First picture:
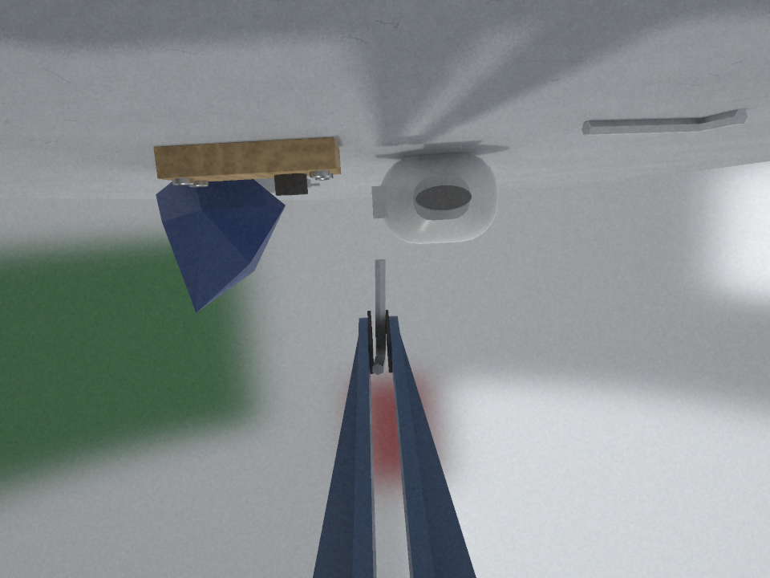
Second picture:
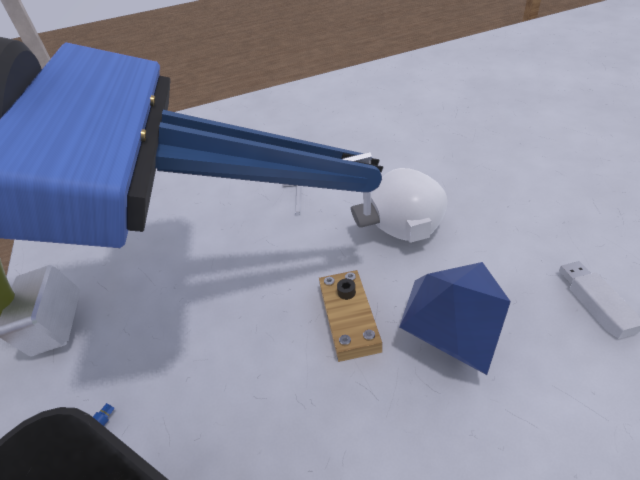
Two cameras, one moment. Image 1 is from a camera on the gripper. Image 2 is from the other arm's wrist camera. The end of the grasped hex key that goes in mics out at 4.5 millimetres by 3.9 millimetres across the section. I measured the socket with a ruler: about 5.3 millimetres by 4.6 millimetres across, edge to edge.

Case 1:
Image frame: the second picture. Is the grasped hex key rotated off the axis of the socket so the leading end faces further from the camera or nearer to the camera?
further
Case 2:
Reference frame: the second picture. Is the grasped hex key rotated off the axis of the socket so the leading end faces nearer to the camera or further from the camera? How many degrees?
further, 3 deg
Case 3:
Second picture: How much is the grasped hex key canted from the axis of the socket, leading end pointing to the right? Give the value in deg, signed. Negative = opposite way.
0
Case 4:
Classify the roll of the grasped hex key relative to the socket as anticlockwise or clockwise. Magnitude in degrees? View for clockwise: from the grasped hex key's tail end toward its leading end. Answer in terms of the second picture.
Can't tell exactly from this view: probably between 14 deg clockwise and 16 deg anticlockwise. A closer look or another angle would help.
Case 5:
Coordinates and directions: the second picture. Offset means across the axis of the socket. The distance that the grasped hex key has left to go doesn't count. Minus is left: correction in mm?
-14.4 mm
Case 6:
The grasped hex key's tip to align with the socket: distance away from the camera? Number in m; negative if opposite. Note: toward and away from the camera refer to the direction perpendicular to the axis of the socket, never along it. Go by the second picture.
-0.0315
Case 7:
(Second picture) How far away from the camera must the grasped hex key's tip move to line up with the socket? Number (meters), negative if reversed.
-0.0315
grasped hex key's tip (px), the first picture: [380, 259]
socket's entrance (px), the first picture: [292, 194]
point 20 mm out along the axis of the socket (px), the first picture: [297, 255]
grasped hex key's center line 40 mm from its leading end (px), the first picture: [380, 360]
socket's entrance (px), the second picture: [346, 285]
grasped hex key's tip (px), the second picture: [367, 213]
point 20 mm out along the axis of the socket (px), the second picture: [343, 260]
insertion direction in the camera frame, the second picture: [0.10, 0.73, 0.67]
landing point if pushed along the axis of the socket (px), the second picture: [368, 245]
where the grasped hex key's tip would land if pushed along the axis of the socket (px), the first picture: [376, 191]
